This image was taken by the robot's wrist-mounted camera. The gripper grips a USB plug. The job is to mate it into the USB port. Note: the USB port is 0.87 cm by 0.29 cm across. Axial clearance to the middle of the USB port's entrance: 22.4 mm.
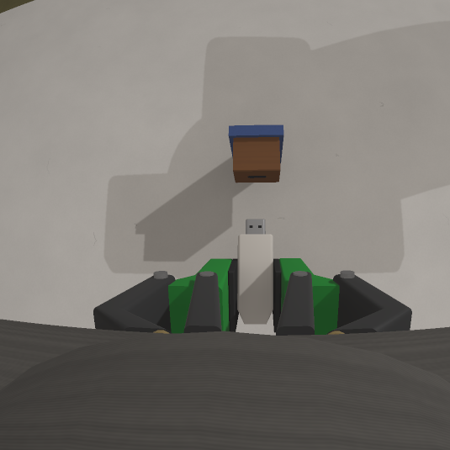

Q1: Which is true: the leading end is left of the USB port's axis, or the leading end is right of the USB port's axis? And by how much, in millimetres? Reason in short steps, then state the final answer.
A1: Leading end at (255, 219), USB port at (256, 176)
Gap along the axis ≈ 22.4 mm
Pushed straight in, it lands at (255, 169)
Its miss has a component of 1.7 px left
Scale that way ≈ 2.25 px/mm
Offset = 1.7 / 2.25 = 0.8 mm
Answer: Left, 0.8 mm

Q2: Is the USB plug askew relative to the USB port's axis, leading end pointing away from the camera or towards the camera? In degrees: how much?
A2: 0°

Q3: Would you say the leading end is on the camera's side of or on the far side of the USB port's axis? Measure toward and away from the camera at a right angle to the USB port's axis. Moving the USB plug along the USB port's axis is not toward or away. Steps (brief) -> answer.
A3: Leading end at (255, 219), USB port at (256, 176)
Gap along the axis ≈ 22.4 mm
Pushed straight in, it lands at (255, 169)
Its miss has a component of 7.2 px towards the camera
Scale that way ≈ 0.85 px/mm
Offset = 7.2 / 0.85 = 8.5 mm
Answer: Camera's side

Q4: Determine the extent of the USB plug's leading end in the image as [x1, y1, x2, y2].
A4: [245, 218, 265, 220]

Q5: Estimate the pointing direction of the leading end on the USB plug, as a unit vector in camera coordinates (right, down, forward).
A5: [0.01, -0.97, 0.23]

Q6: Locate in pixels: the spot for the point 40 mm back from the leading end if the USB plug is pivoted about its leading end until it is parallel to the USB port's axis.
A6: (255, 317)

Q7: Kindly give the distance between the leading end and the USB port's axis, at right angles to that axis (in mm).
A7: 8.5 mm
